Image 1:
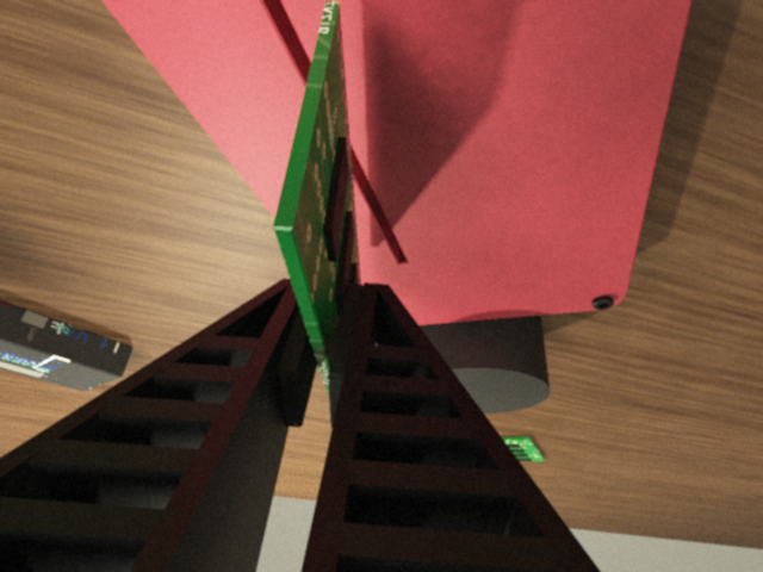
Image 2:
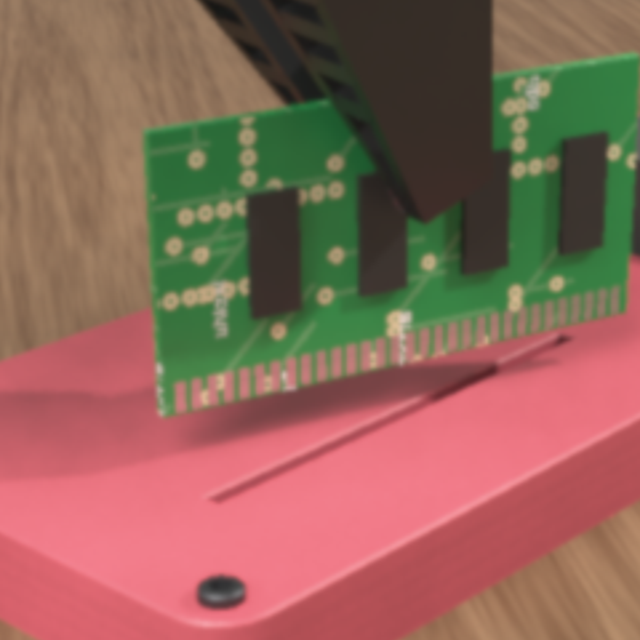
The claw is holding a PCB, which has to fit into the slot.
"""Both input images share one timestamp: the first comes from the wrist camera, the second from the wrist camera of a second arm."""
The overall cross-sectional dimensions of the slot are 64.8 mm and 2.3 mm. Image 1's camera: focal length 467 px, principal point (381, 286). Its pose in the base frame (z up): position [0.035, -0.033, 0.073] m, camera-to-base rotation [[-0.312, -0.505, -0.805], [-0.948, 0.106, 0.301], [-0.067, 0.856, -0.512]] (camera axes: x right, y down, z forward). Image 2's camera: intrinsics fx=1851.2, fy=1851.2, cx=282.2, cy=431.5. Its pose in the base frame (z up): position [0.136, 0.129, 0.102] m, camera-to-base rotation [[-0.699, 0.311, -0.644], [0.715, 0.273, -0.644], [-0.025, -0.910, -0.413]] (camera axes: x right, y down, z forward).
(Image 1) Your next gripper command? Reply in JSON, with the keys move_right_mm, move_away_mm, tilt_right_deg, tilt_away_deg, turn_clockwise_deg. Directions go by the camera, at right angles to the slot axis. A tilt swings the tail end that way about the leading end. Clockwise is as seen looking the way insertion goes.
{"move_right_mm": 0.1, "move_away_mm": 0.0, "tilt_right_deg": 0, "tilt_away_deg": 0, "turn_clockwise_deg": -18}
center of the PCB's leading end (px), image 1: (349, 192)
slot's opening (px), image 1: (353, 165)
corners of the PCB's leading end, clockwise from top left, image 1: (326, 10), (340, 10), (361, 284), (354, 284)
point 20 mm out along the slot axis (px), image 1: (341, 256)
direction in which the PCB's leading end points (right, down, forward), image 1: [0.07, -0.86, 0.51]
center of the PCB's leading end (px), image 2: (405, 361)
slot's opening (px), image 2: (405, 410)
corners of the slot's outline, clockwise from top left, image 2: (207, 495), (556, 334), (570, 339), (222, 501)
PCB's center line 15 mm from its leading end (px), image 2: (406, 241)
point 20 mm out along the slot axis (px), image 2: (405, 253)
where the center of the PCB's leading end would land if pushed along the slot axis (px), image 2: (405, 410)
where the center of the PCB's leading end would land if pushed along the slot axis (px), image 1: (353, 165)

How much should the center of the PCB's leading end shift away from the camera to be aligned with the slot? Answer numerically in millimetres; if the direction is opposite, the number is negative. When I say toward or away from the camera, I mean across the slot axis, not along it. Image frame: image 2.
0.0
